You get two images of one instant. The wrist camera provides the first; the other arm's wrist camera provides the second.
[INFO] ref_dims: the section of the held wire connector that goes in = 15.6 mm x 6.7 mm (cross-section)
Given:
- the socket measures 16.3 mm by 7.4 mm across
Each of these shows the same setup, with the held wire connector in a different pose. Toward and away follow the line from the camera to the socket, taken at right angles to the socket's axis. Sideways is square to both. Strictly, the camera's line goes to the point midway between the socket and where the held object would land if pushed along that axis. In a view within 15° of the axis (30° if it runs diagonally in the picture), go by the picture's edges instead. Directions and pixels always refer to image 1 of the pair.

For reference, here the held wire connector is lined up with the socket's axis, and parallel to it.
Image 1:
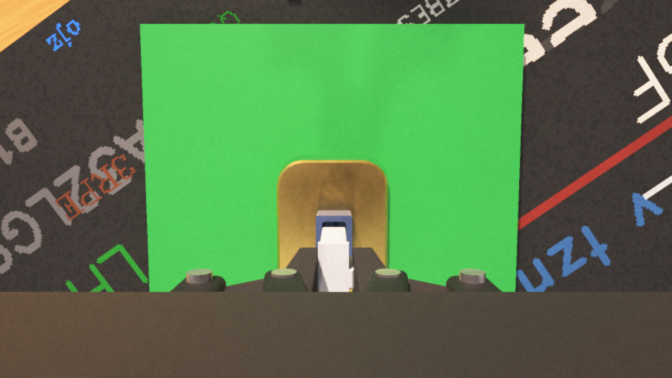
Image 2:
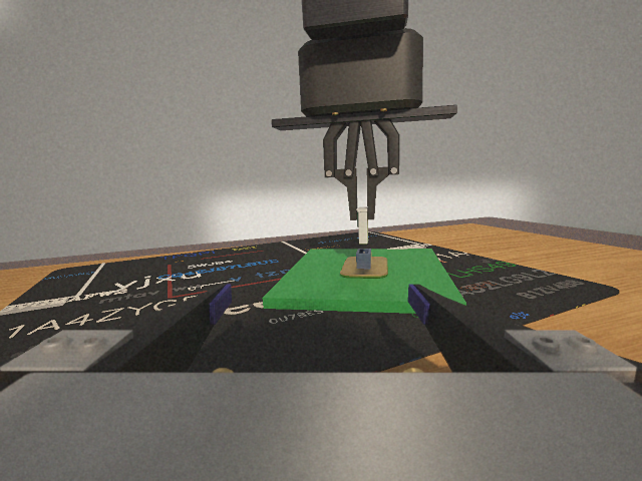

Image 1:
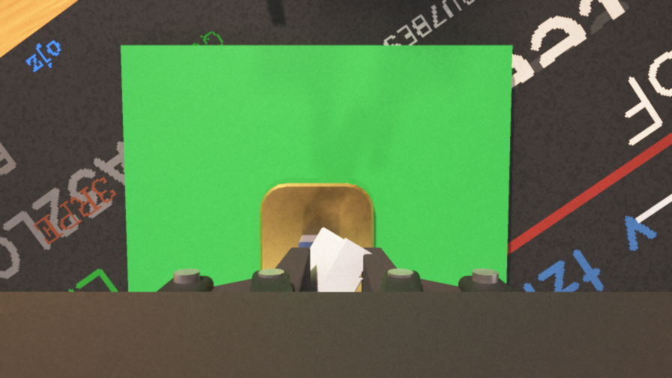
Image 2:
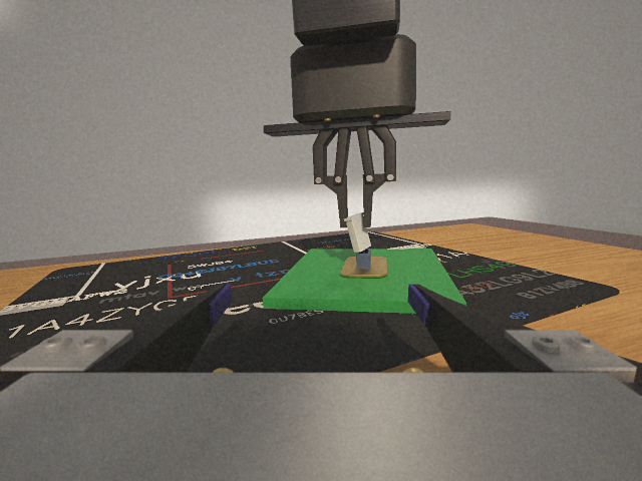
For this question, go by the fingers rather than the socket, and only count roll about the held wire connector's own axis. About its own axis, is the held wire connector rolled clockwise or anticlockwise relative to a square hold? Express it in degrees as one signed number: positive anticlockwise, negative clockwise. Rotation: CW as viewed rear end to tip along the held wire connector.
-31

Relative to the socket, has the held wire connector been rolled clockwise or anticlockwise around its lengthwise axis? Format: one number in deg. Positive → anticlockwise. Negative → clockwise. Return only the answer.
-31

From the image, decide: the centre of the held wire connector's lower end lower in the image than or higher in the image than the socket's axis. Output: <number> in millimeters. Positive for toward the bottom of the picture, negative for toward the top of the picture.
-6
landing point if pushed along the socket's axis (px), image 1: (318,253)
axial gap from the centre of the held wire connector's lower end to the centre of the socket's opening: 3 mm

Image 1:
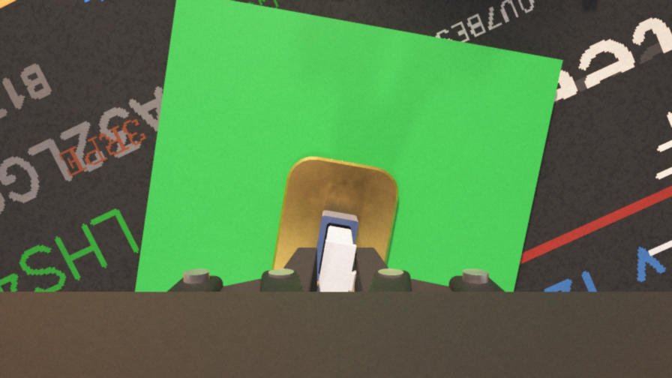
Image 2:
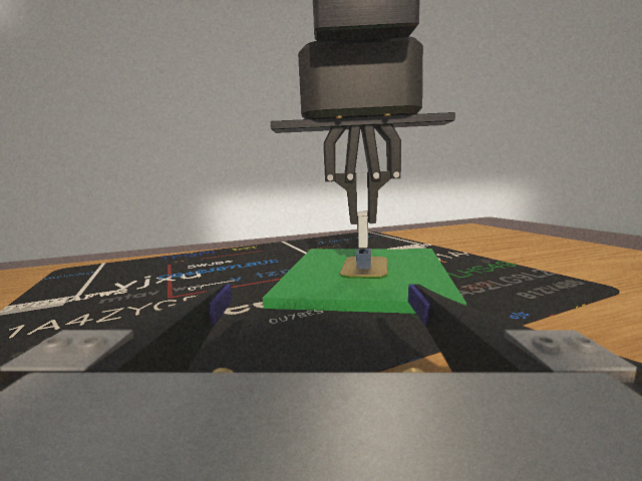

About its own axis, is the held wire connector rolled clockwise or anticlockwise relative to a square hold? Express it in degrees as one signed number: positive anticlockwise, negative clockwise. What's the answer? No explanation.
-10

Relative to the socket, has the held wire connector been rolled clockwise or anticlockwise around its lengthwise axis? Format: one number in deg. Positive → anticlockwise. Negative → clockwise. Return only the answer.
0

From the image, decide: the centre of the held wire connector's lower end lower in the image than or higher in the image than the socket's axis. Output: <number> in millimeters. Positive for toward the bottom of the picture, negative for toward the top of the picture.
0
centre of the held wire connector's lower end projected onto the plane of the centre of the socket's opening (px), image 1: (335,250)
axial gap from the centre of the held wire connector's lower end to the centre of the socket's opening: 4 mm

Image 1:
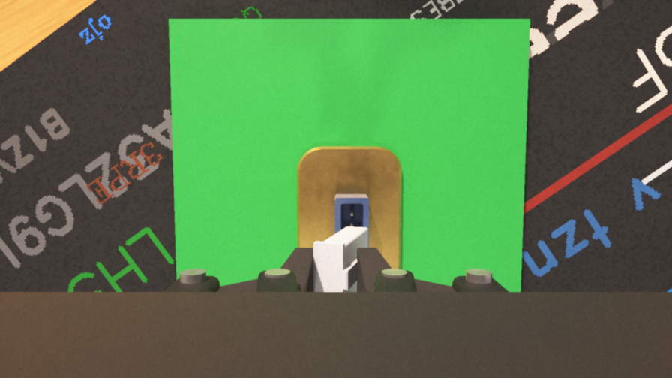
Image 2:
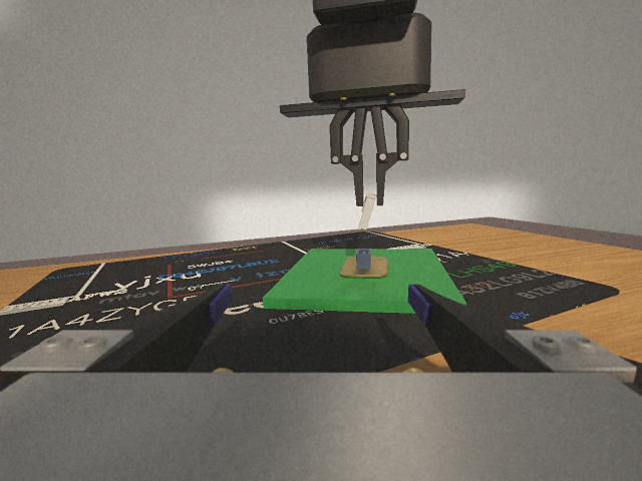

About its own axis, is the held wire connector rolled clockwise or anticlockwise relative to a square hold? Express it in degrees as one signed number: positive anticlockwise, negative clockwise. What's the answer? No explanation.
0

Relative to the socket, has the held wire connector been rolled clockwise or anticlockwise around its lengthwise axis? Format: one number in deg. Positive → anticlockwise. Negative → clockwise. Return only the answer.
0

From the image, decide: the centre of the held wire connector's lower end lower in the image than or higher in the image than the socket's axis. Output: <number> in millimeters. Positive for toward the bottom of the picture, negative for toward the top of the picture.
4
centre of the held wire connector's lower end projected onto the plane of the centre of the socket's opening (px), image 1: (354,240)
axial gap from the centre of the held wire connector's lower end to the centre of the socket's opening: 19 mm

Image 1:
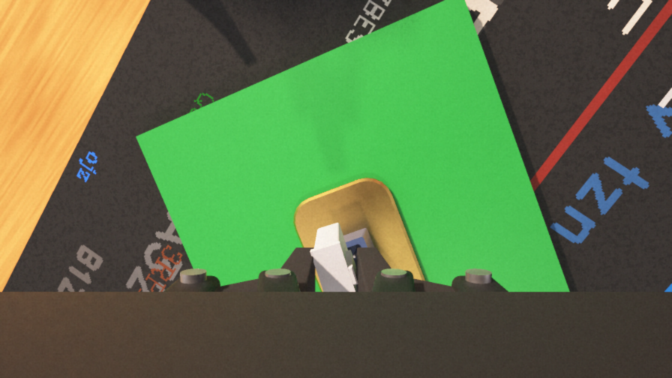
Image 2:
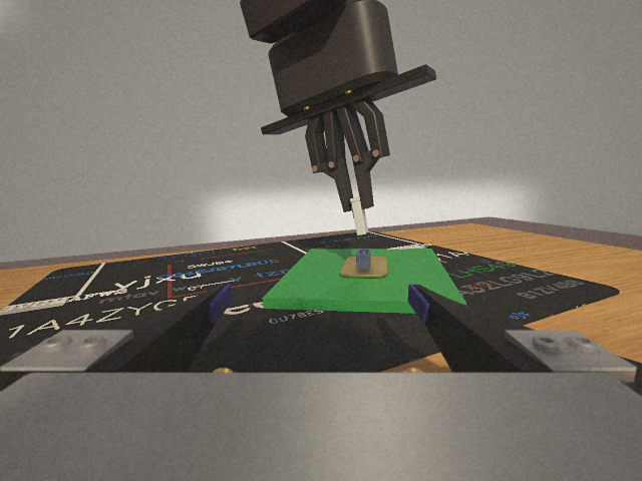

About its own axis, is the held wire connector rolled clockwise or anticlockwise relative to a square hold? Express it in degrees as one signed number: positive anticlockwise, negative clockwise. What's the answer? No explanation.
18

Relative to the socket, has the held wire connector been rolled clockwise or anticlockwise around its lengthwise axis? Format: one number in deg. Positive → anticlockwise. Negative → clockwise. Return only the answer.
-4

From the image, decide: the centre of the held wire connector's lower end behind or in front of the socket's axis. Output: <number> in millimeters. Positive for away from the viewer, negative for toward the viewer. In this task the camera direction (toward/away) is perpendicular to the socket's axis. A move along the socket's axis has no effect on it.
-9
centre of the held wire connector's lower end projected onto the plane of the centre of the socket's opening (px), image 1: (344,235)
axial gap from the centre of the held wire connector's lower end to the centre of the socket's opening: 17 mm

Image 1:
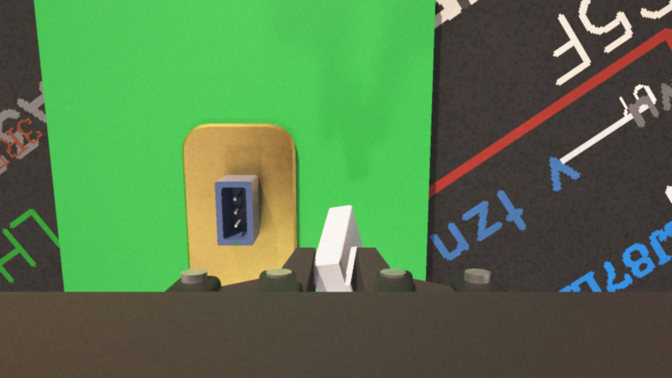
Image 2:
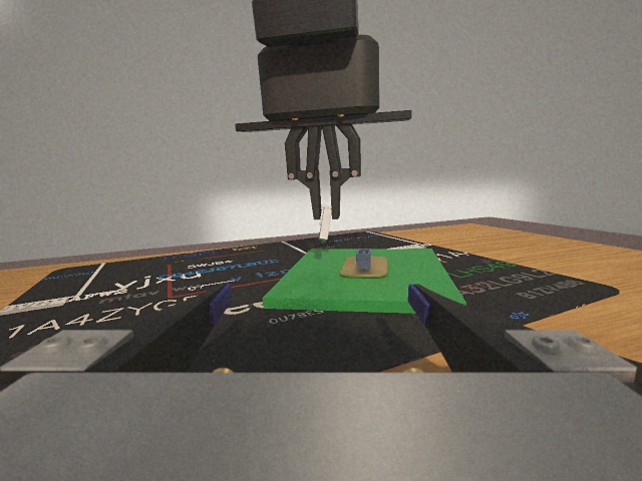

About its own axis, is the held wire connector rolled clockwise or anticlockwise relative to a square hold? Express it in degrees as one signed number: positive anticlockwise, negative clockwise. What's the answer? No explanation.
14

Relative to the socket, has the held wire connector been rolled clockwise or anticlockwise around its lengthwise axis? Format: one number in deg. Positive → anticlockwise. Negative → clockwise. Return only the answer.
13

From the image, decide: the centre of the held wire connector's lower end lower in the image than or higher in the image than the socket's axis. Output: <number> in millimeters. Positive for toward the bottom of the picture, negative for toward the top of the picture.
2
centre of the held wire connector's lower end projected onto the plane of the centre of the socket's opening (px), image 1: (346,221)
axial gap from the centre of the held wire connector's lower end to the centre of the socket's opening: 9 mm
